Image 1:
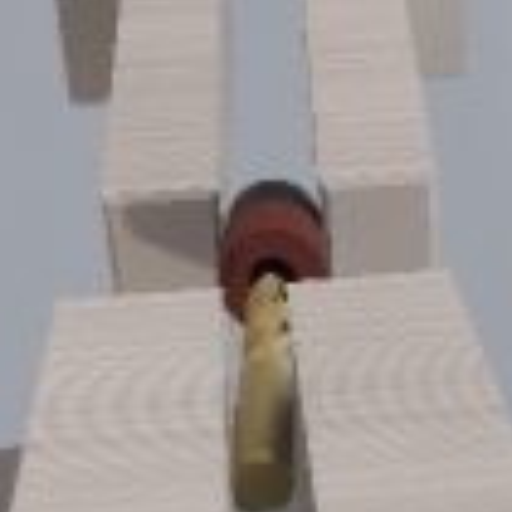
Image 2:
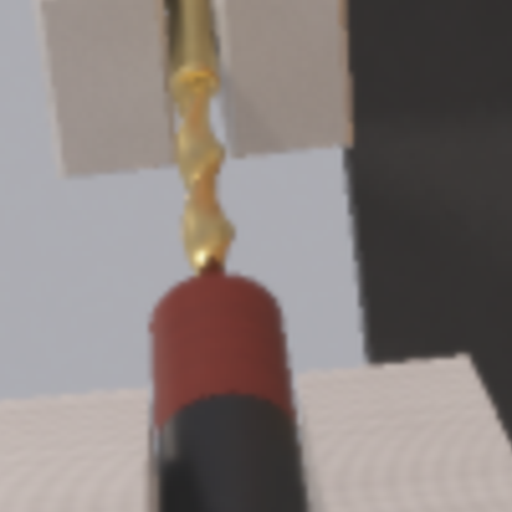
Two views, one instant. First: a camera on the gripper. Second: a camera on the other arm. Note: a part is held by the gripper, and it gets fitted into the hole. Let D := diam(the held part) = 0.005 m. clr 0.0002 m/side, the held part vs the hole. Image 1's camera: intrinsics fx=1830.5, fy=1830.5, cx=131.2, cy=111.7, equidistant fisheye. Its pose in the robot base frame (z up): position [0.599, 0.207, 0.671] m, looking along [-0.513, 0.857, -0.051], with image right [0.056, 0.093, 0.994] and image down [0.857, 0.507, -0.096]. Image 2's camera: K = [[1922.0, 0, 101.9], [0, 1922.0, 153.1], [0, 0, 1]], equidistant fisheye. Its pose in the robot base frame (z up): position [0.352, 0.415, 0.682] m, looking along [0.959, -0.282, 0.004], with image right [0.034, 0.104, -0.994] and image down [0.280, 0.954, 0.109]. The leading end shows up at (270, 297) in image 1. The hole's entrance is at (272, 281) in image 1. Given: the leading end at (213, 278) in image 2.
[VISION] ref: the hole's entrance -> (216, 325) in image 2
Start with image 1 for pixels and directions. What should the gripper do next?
It's lined up and straight, so slide it straight in.

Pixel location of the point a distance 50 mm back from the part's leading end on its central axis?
(262, 455)

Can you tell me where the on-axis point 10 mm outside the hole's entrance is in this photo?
(271, 304)

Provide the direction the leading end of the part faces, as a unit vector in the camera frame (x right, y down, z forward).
[0.09, -0.14, 0.99]

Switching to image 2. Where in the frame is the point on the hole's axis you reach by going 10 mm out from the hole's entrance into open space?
(209, 254)

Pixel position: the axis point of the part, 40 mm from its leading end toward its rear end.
(191, 42)

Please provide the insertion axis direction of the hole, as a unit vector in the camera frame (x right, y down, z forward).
[0.02, 0.57, -0.82]

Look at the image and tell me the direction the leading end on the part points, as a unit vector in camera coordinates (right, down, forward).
[0.01, 0.57, -0.82]

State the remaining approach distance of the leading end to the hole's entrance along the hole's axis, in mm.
6.5 mm

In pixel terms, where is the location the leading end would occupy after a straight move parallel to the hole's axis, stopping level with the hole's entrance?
(217, 325)

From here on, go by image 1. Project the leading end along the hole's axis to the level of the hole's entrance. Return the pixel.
(271, 282)
